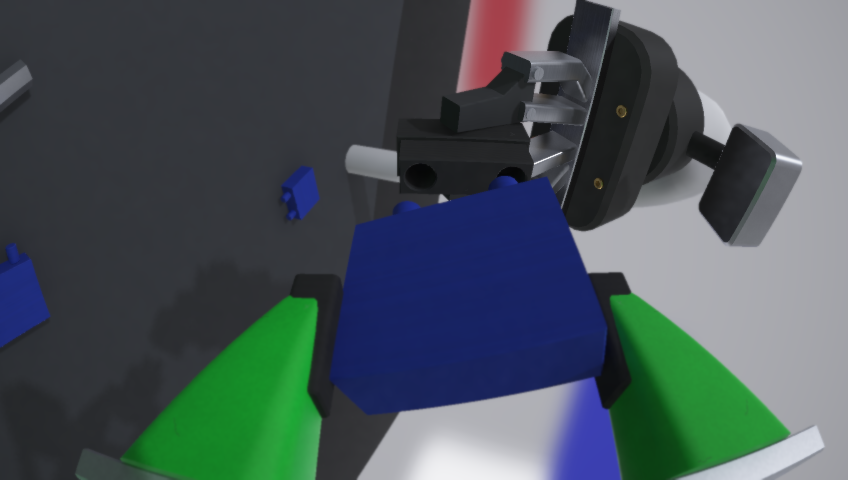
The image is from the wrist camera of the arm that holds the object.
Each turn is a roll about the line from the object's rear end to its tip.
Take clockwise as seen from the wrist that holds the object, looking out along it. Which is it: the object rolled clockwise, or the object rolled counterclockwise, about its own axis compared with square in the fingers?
Counterclockwise
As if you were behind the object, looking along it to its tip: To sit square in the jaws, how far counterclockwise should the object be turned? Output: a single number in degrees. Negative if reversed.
-18
